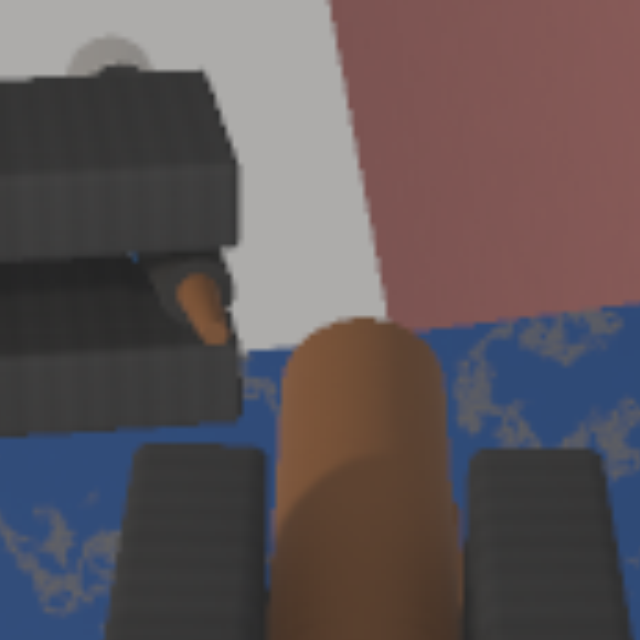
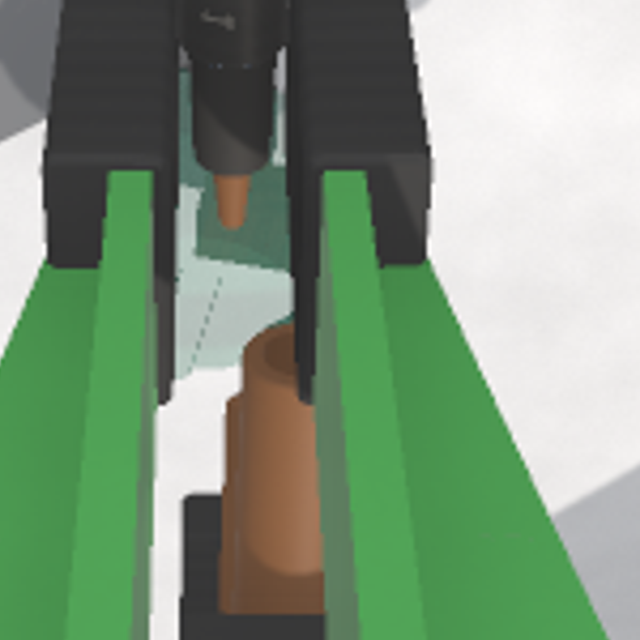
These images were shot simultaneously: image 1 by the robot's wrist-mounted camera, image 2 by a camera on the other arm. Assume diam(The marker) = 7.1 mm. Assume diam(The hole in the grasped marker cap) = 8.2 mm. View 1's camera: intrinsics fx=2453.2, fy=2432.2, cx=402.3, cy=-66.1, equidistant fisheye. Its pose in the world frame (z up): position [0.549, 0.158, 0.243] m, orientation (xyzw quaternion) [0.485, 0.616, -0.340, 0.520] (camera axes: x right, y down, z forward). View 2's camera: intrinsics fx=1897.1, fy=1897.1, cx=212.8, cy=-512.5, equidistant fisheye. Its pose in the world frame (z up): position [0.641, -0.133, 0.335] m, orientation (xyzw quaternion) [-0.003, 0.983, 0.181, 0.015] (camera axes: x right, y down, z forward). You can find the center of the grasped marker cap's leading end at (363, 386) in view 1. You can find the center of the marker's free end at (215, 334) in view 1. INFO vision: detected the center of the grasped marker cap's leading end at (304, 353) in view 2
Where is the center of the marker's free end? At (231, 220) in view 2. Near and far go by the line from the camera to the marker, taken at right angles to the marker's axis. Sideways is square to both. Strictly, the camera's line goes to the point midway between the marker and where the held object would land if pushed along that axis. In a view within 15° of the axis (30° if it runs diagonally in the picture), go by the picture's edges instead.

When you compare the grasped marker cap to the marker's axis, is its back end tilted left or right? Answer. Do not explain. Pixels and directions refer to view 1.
left

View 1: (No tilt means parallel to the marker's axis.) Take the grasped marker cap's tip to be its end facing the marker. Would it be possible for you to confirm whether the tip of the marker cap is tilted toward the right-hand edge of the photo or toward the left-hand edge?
It is tilted toward the right-hand edge.
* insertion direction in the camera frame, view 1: [-0.25, -0.30, 0.92]
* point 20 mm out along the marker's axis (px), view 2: (230, 374)

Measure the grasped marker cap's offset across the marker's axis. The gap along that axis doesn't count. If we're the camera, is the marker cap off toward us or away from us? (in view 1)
toward us

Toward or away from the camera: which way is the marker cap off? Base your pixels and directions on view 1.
Toward the camera
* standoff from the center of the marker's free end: 24.4 mm
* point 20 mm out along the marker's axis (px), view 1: (264, 451)
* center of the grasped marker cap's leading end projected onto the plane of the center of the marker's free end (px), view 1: (292, 250)
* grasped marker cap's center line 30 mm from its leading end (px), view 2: (292, 585)
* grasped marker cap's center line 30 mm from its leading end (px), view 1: (363, 619)
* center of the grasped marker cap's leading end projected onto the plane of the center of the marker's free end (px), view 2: (312, 169)

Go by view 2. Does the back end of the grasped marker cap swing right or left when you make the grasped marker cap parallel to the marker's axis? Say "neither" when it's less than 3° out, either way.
neither

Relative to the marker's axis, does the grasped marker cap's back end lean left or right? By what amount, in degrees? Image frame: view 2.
left, 1°
